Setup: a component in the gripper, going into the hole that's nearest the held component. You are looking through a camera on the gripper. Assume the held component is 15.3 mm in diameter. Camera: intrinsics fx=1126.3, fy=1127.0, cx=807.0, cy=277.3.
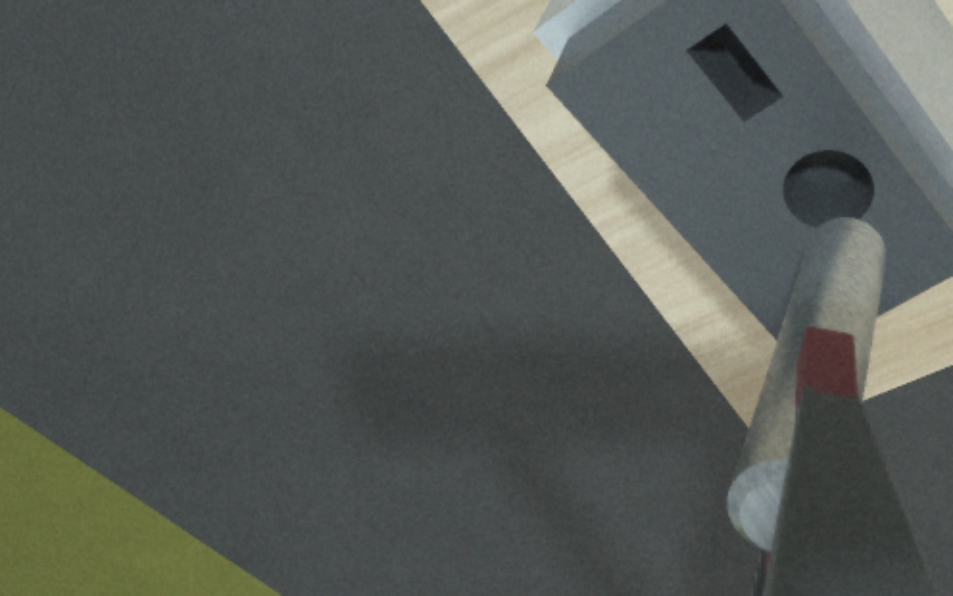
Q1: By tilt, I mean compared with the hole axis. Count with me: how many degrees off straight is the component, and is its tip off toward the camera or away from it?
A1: 8.9 degrees, away from the camera.
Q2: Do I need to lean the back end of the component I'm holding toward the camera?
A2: No.
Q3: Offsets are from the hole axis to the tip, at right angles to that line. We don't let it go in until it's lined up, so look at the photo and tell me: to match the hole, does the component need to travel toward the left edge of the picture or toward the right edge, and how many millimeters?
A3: Toward the left edge, 3.6 mm
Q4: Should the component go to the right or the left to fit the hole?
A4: It should go to the left.
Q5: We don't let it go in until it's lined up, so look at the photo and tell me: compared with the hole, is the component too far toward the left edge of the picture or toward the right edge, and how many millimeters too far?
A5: Toward the right edge, 3.6 mm
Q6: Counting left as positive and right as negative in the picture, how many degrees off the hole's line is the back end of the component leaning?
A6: 6.5°
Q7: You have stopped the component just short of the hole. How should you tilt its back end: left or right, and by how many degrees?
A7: Right, 6.5°
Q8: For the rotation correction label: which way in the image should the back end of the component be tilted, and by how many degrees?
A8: Right, 6.5°
